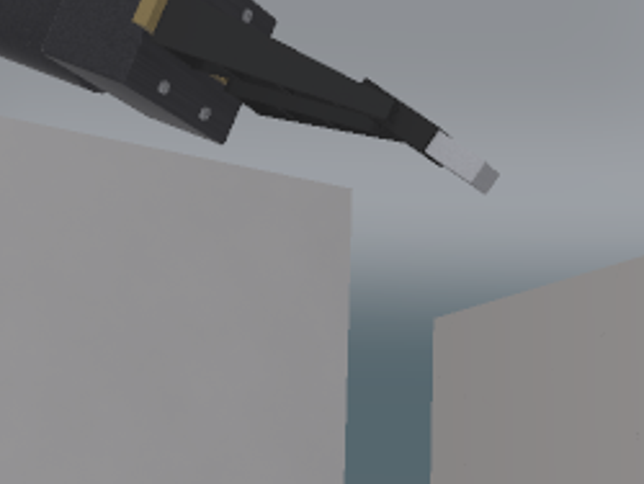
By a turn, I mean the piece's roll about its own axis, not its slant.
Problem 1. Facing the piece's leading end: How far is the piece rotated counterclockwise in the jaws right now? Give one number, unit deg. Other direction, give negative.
0
